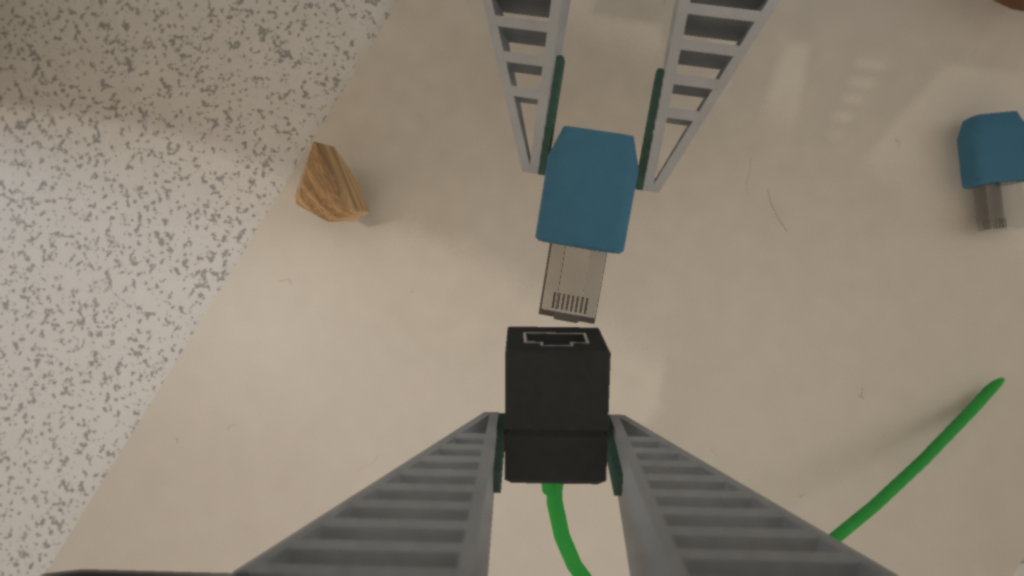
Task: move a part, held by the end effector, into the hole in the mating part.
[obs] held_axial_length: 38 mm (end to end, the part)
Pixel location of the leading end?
[567, 316]

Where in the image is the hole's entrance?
[555, 337]

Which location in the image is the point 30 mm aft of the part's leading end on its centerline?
[591, 171]

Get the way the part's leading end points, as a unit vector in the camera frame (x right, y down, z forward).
[-0.15, 0.97, 0.17]

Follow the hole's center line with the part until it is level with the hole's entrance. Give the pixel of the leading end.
[566, 334]

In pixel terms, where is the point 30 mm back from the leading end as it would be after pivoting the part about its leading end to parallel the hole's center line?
[570, 170]

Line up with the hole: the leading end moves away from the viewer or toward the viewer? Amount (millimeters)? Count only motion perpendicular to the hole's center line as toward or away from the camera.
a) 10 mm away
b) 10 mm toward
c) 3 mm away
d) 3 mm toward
d

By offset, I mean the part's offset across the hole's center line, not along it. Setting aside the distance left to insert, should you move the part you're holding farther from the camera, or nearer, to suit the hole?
Nearer

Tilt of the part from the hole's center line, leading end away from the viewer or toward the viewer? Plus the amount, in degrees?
Toward, 1.0 degrees

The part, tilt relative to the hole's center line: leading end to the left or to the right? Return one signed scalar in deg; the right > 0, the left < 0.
-8.1

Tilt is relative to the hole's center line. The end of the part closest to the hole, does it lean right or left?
It leans left.

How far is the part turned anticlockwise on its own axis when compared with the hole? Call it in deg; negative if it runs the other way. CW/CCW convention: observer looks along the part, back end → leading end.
-7.5

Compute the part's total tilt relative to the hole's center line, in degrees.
8.2 degrees
